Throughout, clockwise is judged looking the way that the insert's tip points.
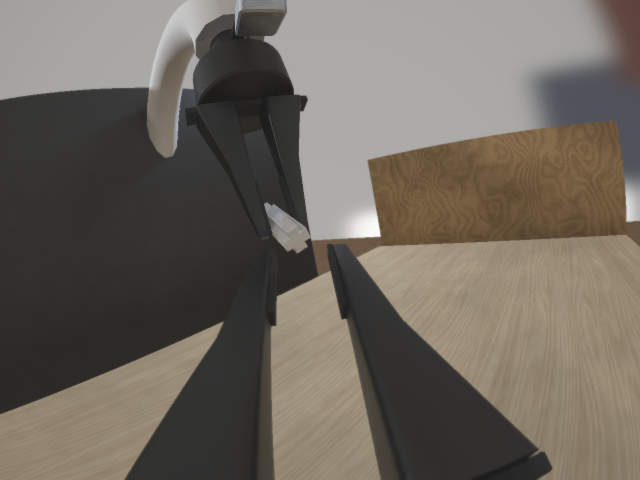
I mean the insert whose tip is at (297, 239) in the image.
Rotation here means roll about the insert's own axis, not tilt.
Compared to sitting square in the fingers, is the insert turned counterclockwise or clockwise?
Clockwise
